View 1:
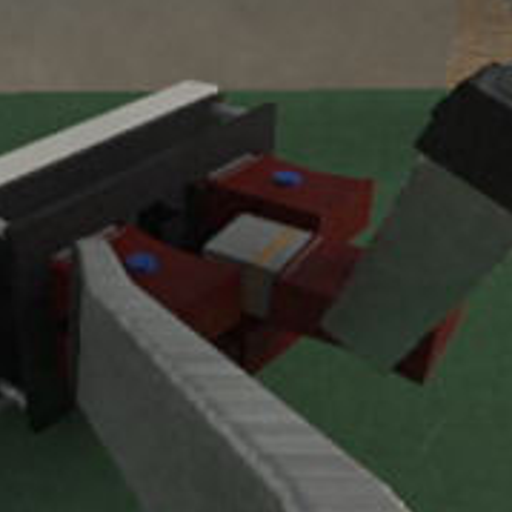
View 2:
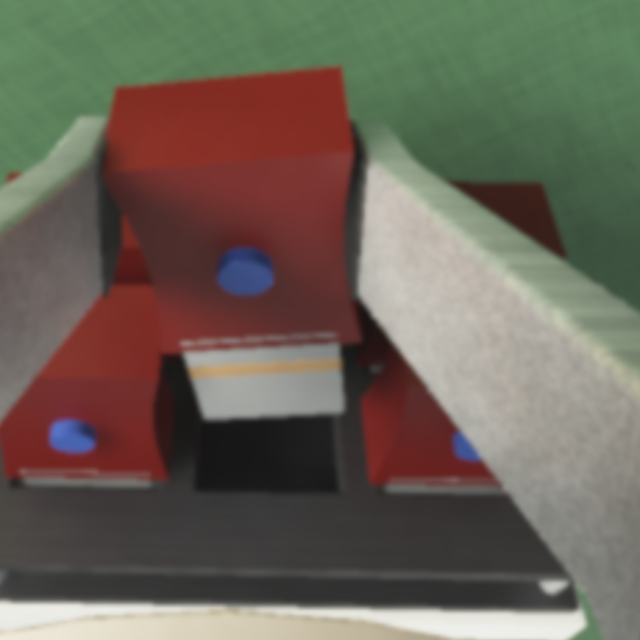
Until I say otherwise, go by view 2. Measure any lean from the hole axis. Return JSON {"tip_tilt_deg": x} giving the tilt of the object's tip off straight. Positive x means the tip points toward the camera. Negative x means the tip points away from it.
{"tip_tilt_deg": 3}
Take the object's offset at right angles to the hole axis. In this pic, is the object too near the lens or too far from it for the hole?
Too far
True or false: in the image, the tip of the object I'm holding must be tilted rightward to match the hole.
False
